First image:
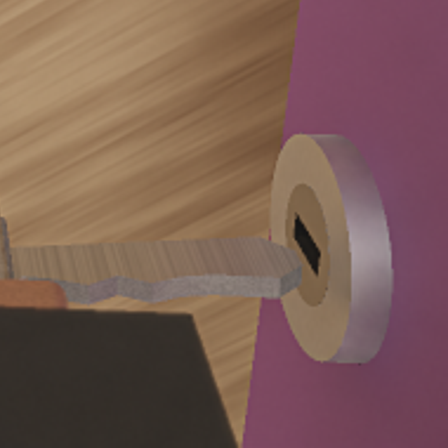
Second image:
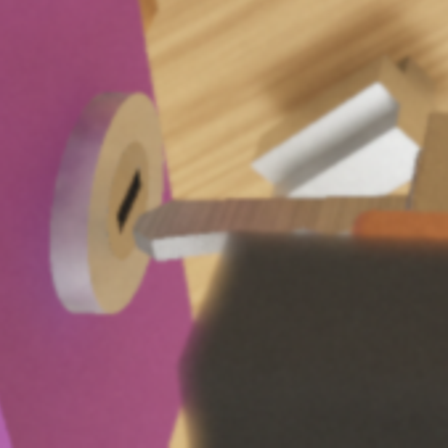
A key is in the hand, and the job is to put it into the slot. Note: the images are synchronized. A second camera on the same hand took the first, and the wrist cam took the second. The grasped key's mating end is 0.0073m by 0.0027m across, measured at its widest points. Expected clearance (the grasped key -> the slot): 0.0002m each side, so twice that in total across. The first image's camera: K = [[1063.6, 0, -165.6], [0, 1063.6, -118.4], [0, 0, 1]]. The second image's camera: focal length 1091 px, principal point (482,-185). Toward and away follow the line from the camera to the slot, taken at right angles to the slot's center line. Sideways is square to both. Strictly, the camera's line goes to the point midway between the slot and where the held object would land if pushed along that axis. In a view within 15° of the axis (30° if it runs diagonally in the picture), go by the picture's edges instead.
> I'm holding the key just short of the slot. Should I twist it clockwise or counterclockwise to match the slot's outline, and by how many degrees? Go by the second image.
Counterclockwise, 5 degrees.
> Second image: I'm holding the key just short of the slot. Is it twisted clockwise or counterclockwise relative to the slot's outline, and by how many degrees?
Clockwise, 5 degrees.
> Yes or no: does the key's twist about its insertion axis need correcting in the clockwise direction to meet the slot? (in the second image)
No
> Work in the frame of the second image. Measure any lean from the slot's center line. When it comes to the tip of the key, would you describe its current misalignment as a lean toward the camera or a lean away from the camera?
Away
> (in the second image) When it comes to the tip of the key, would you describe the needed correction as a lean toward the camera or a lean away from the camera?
Toward
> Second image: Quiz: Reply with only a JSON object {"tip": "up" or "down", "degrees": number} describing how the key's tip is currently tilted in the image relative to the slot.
{"tip": "down", "degrees": 3}
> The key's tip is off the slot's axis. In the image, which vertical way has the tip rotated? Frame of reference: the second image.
Down
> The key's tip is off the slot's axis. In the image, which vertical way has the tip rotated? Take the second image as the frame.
Down
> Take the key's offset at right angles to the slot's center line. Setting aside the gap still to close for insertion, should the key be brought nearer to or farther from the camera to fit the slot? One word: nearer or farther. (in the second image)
farther
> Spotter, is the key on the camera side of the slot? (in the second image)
Yes
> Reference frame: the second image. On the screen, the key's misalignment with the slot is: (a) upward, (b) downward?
(b) downward
